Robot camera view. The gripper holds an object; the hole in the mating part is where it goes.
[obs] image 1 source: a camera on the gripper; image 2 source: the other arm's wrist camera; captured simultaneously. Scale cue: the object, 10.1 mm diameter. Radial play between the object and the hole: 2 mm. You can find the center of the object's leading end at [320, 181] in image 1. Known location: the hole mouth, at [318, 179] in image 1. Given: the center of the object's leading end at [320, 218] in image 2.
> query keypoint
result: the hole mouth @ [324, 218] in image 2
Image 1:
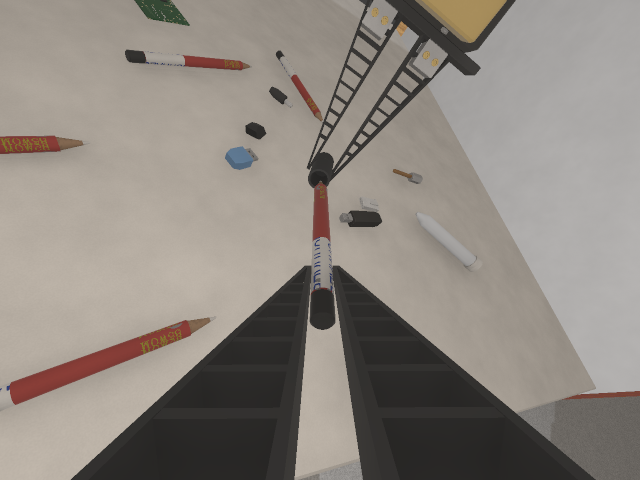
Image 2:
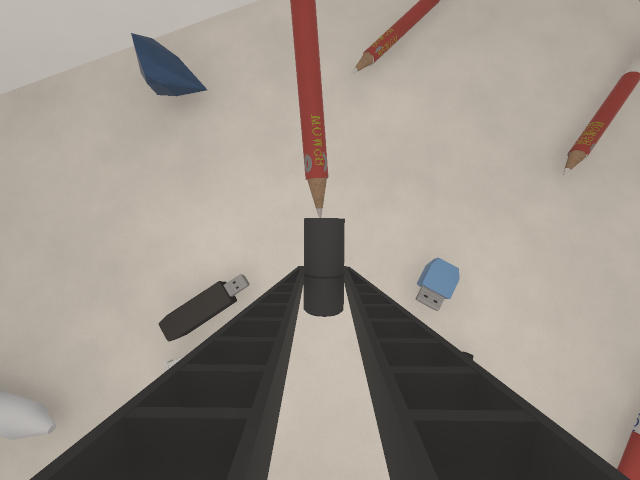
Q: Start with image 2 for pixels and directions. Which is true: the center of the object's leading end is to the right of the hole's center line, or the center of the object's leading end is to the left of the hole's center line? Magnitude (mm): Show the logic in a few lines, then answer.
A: Leading end at [320, 218], hole at [324, 218]
Gap along the axis ≈ 0.2 mm
Pushed straight in, it lands at [320, 218]
Its miss has a component of 4.2 px left
Scale that way ≈ 2.23 px/mm
Offset = 4.2 / 2.23 = 1.9 mm
So: 1.9 mm left
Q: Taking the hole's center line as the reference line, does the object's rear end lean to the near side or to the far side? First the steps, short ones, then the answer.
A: Leading end at [320, 218]
50 mm back along its center line: [310, 99]
If it were straight, that would be at [320, 103]
The difference has a component of 5.2 px to the near side
At about 1.07 px/mm, that's 5.2 / 1.07 = 4.9 mm
Its rear end leans asin(4.9 / 50) = 6° that way, so its leading end points to the far side
So: near side
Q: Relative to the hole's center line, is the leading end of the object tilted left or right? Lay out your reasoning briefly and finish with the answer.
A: Leading end at [320, 218]
50 mm back along its center line: [310, 99]
If it were straight, that would be at [320, 103]
The difference has a component of 10.0 px left
At about 2.34 px/mm, that's 10.0 / 2.34 = 4.3 mm
Its rear end leans asin(4.3 / 50) = 5° that way, so its leading end points right
So: right
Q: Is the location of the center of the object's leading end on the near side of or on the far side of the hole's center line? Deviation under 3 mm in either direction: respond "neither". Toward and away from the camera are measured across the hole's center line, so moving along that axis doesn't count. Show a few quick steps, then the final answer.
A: Image 2: leading end at [320, 218], hole at [324, 218]
Image 1: leading end at [320, 181], hole at [318, 179]
Let g be the gap along the axis, d the offset away from image 2's camera, and s the offset to the right in image 2
s ≈ -1.9 mm
In image 2 it looks 0.2 mm out along the axis: 1.0 g - 0.02 d = 0.2
In image 1 it looks 0.7 mm out along the axis: 0.42 g + 0.87 d - 0.25 s = 0.7
Solving: g = 0.2 mm, d = 0.2 mm
So: neither
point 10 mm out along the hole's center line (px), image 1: [317, 184]
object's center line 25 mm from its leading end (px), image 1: [320, 194]
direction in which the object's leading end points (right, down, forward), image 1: [0.00, -0.57, 0.82]
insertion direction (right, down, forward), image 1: [0.12, -0.59, 0.80]
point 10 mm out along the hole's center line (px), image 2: [324, 195]
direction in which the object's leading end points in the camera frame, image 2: [0.08, 0.98, 0.15]
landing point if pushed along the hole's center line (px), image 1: [320, 181]
